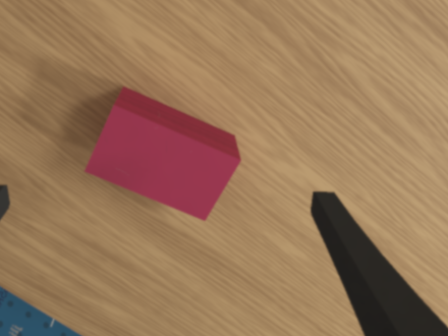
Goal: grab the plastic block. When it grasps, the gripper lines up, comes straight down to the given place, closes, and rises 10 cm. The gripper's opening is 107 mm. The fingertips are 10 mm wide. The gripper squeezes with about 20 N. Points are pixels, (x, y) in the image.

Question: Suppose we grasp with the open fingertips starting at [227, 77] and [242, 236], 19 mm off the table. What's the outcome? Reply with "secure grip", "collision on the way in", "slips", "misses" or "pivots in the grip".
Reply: slips
